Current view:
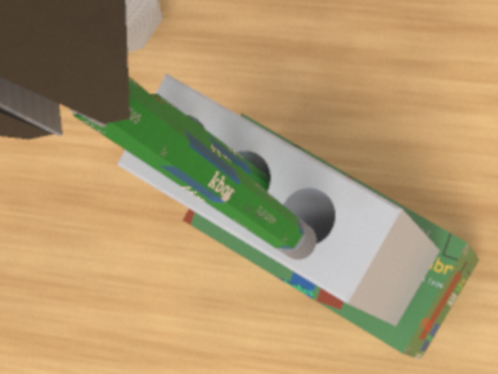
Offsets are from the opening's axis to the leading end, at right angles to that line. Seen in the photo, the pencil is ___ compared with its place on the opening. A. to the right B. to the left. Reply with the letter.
A
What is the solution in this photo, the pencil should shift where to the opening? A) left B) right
A
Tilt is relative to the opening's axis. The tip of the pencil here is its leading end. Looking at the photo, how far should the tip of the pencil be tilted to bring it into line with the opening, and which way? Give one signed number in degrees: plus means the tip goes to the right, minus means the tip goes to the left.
3°
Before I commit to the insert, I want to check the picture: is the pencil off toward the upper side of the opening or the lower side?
It's off toward the lower side in the picture.
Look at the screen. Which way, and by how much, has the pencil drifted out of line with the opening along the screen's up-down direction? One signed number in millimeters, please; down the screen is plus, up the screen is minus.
+8 mm
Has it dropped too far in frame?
Yes
